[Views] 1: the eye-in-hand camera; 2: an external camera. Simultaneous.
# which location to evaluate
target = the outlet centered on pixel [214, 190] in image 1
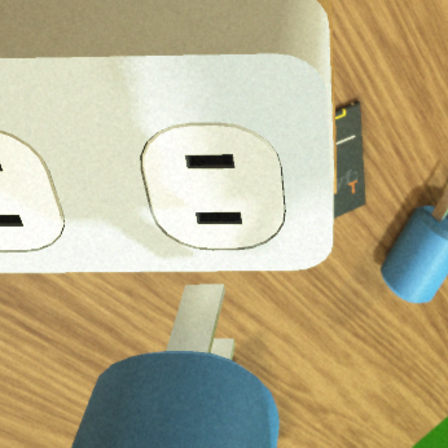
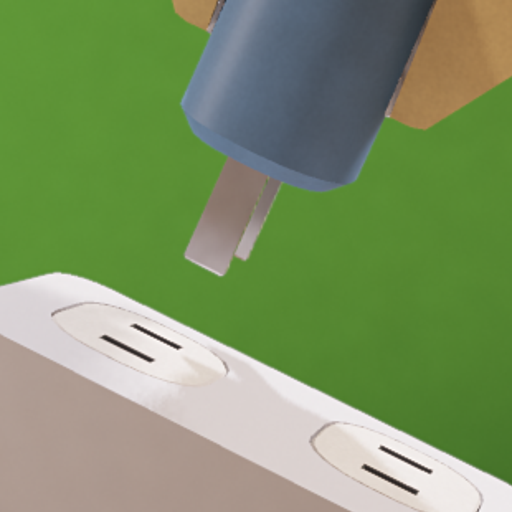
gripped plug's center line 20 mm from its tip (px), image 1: (185, 418)
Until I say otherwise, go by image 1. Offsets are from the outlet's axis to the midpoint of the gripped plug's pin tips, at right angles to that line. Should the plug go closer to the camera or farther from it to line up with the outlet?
Closer
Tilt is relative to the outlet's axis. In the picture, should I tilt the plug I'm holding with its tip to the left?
Yes
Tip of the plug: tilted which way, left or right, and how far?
3.3° to the right
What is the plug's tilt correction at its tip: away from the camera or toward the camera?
The tip needs 4.1° toward the camera.
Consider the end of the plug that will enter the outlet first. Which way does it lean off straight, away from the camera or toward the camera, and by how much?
Away from the camera, 4.1°
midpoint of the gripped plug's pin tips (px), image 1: (211, 313)
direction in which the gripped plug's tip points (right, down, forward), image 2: [-0.41, 0.90, 0.14]
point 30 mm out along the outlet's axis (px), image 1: (183, 344)
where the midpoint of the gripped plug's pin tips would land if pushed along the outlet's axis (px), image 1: (220, 262)
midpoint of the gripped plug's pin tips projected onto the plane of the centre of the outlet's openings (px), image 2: (185, 330)
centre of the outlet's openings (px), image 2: (142, 342)
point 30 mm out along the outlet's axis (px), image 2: (229, 138)
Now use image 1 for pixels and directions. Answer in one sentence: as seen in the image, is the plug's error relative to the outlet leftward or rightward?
Its error is rightward.
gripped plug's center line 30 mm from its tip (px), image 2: (300, 71)
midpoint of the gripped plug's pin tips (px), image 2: (215, 258)
